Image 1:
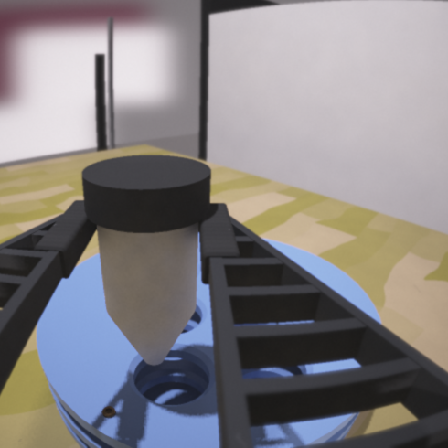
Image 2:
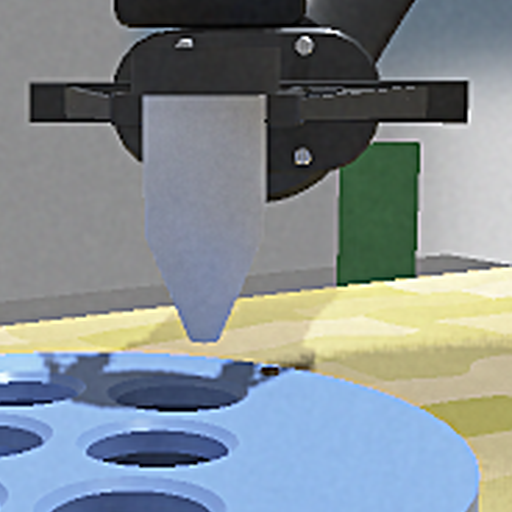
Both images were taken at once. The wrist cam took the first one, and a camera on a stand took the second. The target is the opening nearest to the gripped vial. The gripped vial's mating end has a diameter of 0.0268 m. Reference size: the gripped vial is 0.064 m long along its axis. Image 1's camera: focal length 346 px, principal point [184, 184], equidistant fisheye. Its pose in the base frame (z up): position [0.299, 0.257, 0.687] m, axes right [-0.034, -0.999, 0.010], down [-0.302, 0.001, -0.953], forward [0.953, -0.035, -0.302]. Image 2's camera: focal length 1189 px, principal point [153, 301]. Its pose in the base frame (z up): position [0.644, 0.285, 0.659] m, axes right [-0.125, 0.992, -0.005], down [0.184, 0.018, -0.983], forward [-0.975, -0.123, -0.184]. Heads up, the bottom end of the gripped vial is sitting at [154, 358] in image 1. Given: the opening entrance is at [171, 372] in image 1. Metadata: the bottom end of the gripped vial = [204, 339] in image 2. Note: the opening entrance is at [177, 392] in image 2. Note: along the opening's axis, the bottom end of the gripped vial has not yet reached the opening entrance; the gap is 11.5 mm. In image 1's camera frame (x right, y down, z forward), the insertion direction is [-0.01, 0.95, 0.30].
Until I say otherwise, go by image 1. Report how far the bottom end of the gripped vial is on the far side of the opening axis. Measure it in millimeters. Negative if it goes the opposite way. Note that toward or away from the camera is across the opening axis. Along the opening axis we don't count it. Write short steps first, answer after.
Image 1: leading end at [154, 358], opening at [171, 372]
Image 2: leading end at [204, 339], opening at [177, 392]
Let g be the gap along the axis, d the offset away from image 1's camera, and s the offset to the right in image 1
s ≈ -5.9 mm
In image 1 it looks 4.9 mm out along the axis: 0.66 g + 0.75 d + 0.03 s = 4.9
In image 2 it looks 11.9 mm out along the axis: 0.97 g - 0.26 d + 0.02 s = 11.9
Solving: g = 11.5 mm, d = -3.3 mm
Final answer: -3.3
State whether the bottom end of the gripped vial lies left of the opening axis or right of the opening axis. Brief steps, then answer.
Leading end at [154, 358], opening at [171, 372]
Gap along the axis ≈ 11.5 mm
Pushed straight in, it lands at [155, 379]
Its miss has a component of 16.5 px left
Scale that way ≈ 2.81 px/mm
Offset = 16.5 / 2.81 = 5.9 mm
Final answer: left
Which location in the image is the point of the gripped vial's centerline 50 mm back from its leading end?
[147, 222]
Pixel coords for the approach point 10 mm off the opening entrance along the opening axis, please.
[171, 353]
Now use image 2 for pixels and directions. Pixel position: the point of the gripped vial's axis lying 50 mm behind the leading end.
[204, 116]
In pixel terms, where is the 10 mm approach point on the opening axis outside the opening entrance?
[177, 349]
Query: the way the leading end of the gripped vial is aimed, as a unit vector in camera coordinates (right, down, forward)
[0.01, 0.98, 0.18]
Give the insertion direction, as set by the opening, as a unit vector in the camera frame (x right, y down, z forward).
[0.01, 0.98, 0.18]
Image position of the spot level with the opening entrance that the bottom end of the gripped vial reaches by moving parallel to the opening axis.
[203, 389]
